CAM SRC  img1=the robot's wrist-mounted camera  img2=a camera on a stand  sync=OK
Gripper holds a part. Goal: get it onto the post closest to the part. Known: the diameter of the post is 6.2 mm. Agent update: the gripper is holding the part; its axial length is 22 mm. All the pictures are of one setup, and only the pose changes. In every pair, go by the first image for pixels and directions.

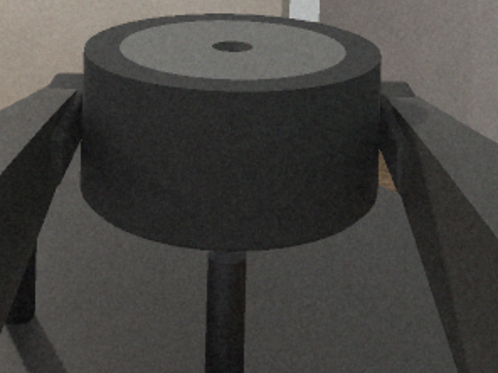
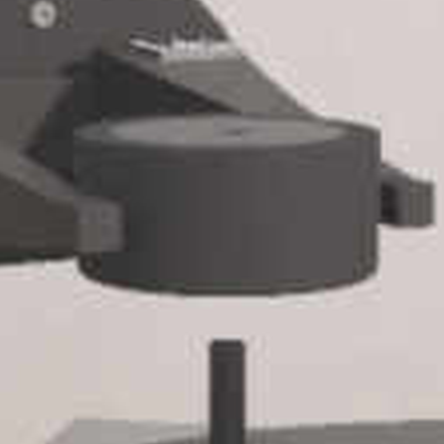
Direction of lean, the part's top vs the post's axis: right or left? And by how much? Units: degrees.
0.0°
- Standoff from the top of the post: 11 mm

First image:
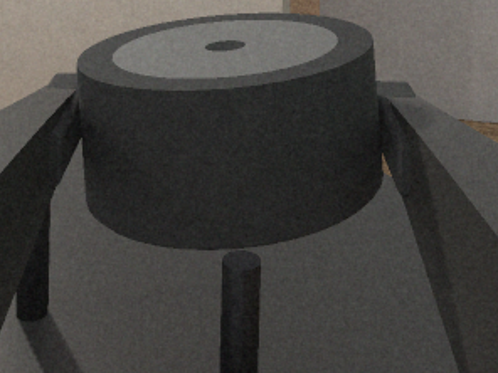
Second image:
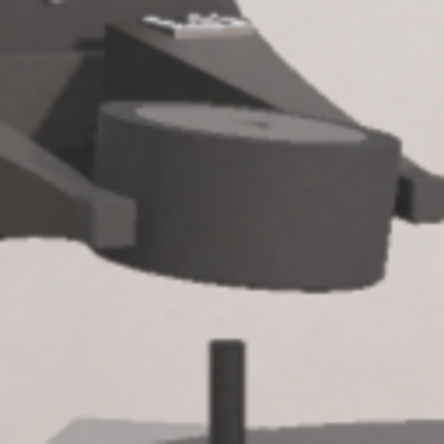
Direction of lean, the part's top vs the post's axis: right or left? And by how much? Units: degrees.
Left, 5.8°
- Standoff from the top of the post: 13 mm
